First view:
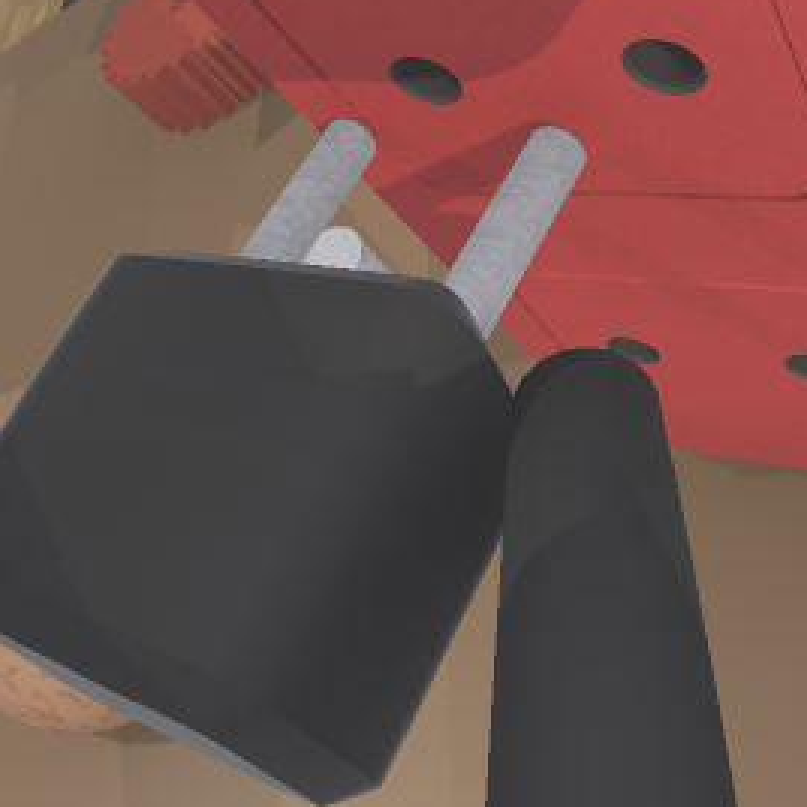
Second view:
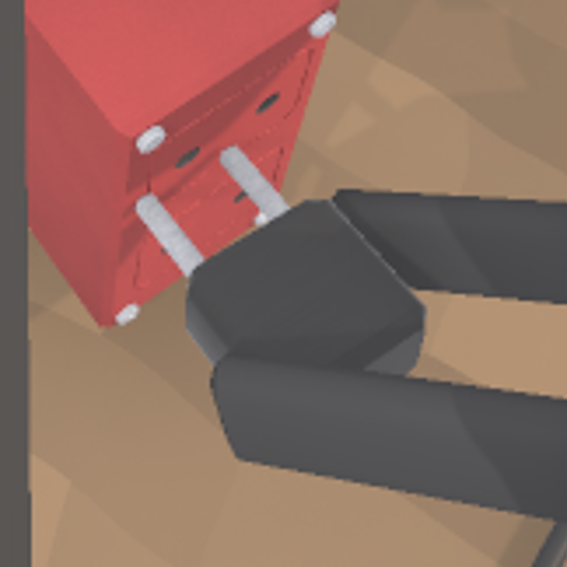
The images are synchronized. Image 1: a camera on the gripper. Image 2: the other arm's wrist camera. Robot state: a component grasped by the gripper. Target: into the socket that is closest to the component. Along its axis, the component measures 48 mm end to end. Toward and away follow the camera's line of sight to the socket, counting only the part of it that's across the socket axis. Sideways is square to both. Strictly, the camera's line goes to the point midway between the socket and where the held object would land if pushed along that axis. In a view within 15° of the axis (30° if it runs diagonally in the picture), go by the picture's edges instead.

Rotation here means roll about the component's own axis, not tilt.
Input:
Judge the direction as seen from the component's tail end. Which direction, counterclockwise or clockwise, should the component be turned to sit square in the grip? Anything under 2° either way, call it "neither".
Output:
clockwise
